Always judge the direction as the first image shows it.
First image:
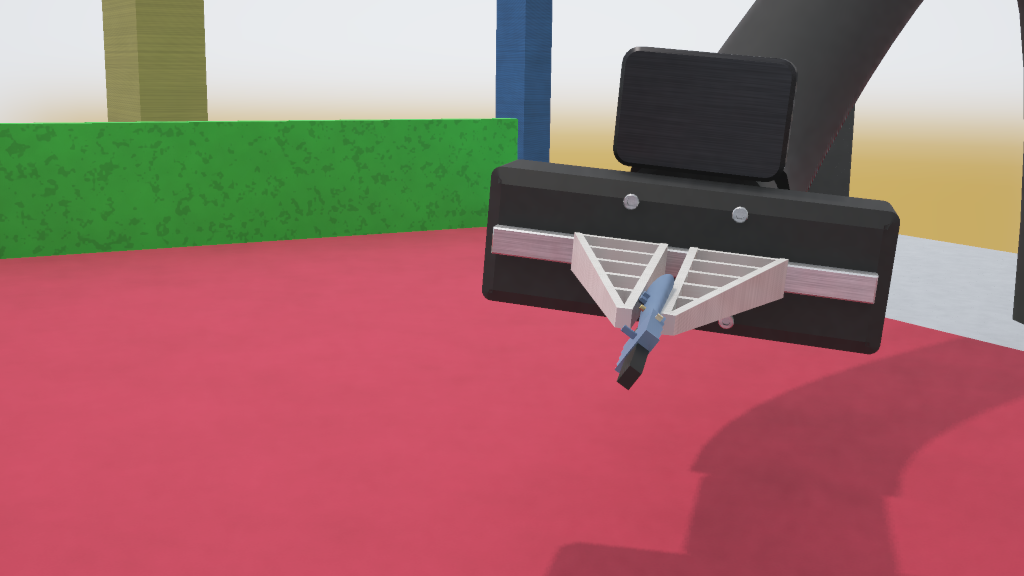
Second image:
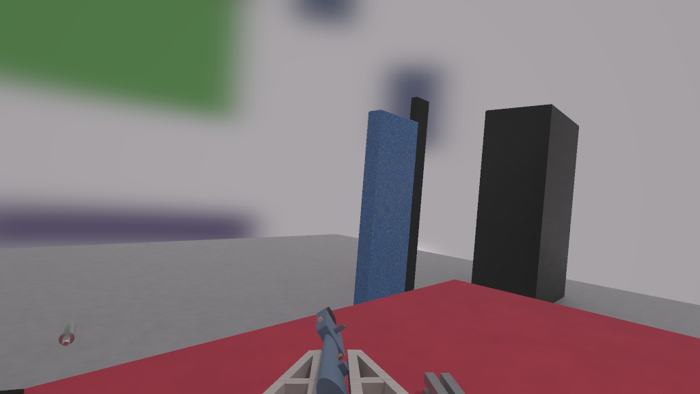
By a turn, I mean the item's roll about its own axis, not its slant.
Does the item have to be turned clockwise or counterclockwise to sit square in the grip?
Counterclockwise
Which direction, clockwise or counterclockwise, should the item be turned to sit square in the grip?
Counterclockwise
